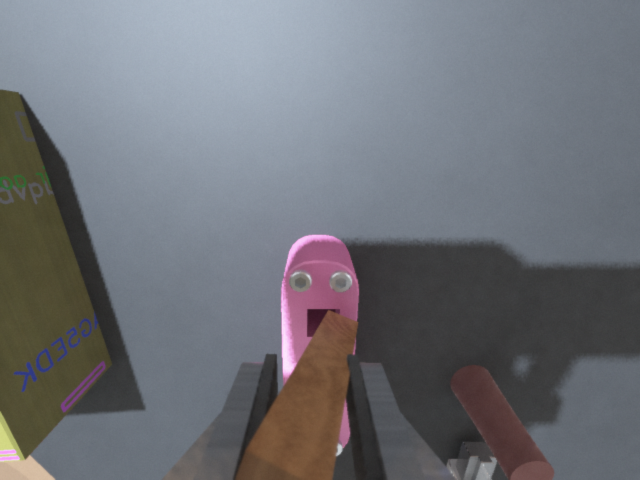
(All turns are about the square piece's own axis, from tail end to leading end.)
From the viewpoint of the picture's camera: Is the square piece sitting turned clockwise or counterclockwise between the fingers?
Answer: clockwise
